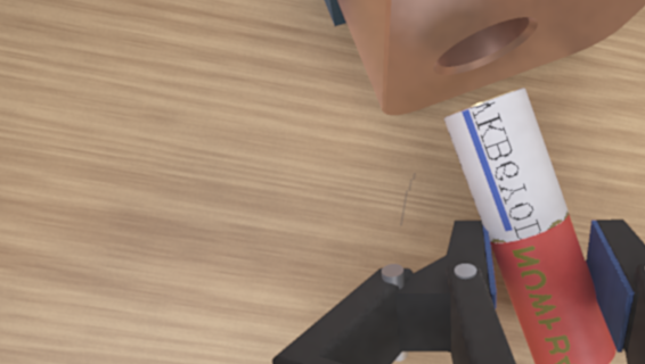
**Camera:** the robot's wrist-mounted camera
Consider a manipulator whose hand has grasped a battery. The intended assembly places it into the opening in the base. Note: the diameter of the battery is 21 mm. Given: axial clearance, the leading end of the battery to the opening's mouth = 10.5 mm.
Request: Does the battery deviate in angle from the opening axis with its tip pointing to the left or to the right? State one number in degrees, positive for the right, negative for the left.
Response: 3
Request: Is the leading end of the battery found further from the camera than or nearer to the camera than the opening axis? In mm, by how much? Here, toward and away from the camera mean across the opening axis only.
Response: 5.3 mm further
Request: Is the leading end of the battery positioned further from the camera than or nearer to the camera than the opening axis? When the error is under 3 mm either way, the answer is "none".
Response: further
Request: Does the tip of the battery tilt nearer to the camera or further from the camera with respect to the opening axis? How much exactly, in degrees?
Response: 10 degrees nearer
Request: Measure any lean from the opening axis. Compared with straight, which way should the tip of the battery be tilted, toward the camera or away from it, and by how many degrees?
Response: Away from the camera, 10°
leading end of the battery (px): (483, 102)
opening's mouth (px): (485, 48)
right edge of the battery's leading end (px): (524, 86)
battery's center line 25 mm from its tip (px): (517, 196)
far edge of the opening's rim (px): (489, 61)
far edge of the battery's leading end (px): (484, 102)
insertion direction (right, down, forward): [-0.38, -0.92, 0.09]
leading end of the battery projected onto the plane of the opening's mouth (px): (467, 63)
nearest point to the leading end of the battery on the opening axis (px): (502, 88)
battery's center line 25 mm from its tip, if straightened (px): (523, 196)
